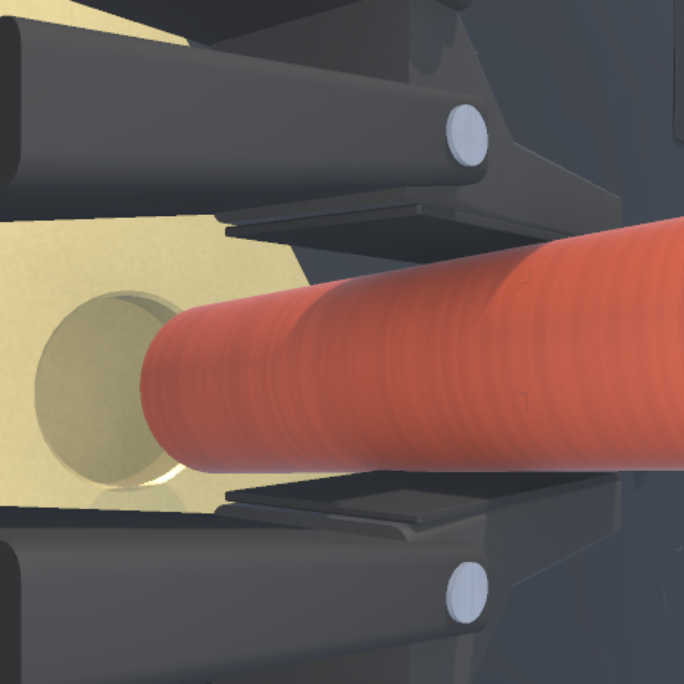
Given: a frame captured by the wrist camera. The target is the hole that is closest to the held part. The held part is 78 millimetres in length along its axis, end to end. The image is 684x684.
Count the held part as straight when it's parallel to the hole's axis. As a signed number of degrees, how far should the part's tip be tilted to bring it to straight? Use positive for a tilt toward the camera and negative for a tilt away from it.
+3°
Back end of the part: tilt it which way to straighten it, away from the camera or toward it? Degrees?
Away from the camera, 3°
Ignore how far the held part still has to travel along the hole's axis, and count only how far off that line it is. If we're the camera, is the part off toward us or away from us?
away from us
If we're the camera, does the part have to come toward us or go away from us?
toward us
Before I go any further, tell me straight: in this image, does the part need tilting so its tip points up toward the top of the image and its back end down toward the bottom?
Yes
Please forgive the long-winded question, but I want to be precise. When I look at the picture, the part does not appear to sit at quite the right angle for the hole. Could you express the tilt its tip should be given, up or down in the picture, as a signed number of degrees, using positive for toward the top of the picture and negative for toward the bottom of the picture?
+4°
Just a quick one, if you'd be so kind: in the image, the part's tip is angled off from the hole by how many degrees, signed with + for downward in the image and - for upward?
+4°
